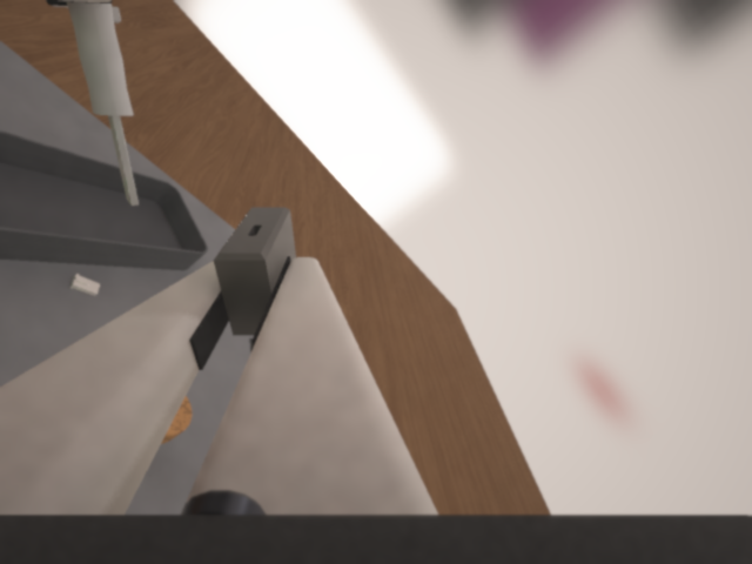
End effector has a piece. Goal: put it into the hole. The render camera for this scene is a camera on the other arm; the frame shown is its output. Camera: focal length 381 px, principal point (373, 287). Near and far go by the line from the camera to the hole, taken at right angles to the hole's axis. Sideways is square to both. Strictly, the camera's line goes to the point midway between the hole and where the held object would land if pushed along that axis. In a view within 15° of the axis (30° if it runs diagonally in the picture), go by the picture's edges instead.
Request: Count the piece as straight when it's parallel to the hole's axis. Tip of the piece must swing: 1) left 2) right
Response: 2

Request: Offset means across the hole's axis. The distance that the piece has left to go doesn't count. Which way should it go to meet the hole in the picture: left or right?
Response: Right

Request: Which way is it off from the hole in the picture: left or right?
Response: Left

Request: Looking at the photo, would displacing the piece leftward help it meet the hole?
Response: No

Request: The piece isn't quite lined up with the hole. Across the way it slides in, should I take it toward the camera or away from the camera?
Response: away

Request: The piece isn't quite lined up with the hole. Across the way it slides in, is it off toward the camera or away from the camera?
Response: toward

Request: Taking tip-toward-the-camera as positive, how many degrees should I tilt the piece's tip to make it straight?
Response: -4 degrees
